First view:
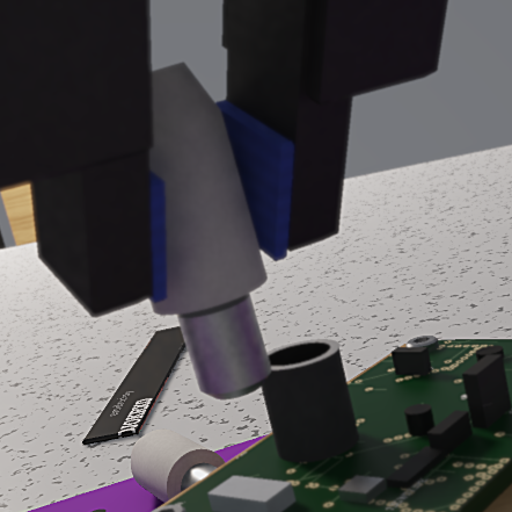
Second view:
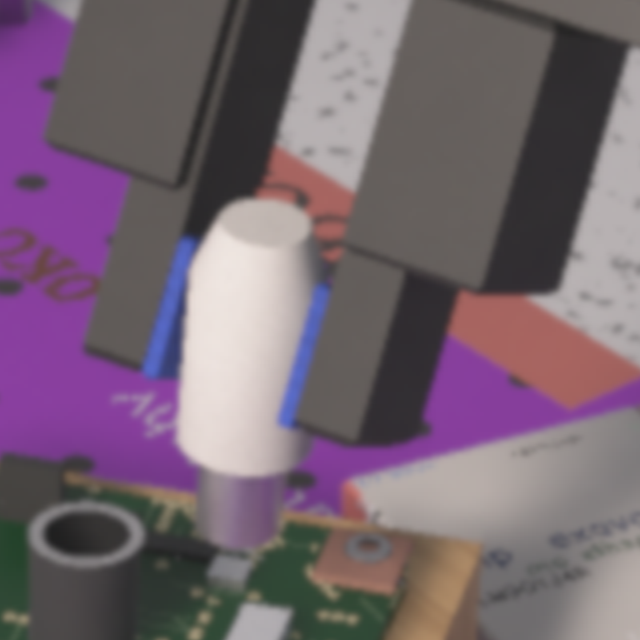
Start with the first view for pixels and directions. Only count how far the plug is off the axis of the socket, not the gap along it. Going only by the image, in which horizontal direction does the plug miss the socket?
Leftward
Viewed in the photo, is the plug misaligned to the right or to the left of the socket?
Left
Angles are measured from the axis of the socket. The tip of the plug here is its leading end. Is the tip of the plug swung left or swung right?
It's swung right.
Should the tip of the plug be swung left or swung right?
It should be swung left.
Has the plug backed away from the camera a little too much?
No
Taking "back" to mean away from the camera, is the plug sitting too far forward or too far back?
too far forward
